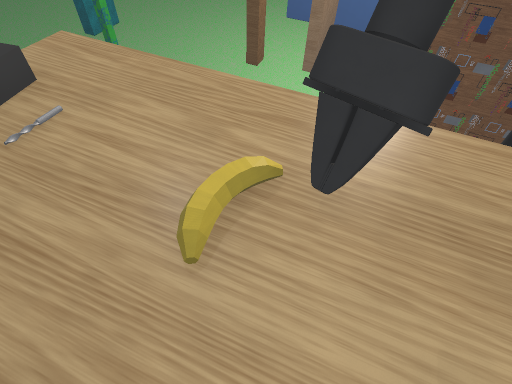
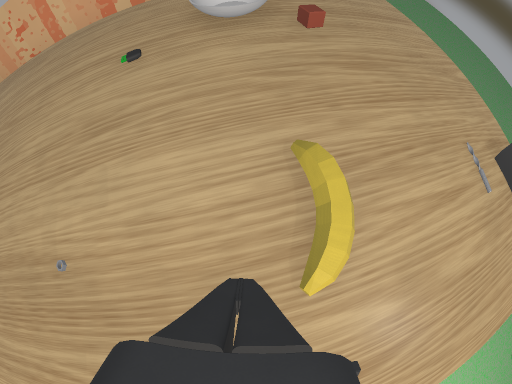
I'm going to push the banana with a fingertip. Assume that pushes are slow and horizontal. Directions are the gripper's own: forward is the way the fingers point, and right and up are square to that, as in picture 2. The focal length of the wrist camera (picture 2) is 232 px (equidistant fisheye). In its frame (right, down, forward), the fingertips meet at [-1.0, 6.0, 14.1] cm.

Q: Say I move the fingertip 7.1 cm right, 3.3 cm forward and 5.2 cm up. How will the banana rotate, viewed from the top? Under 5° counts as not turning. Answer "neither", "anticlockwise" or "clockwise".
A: anticlockwise

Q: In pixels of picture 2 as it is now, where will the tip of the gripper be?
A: [340, 195]
